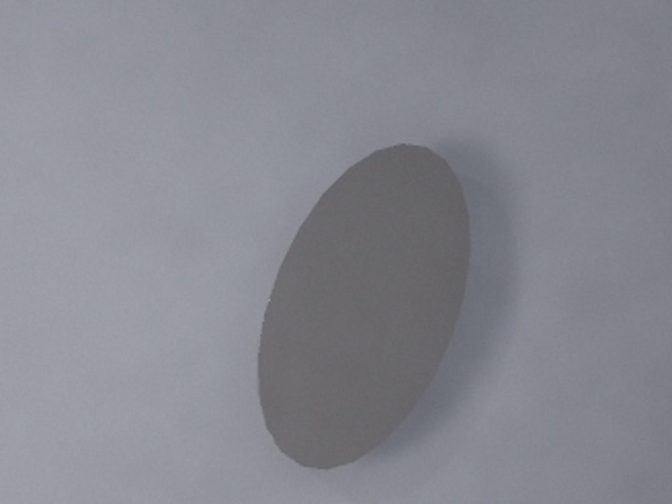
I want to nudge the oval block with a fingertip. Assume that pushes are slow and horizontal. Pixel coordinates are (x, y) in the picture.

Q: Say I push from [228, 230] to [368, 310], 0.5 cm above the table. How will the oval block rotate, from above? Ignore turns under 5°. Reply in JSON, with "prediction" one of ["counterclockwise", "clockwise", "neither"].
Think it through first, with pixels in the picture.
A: In the picture, it goes mostly right.
The center of mass is at [361, 305].
The push's line passes through the center of mass.
Pushing right, through the center of mass, slides it with almost no turn.
Answer: {"prediction": "neither"}
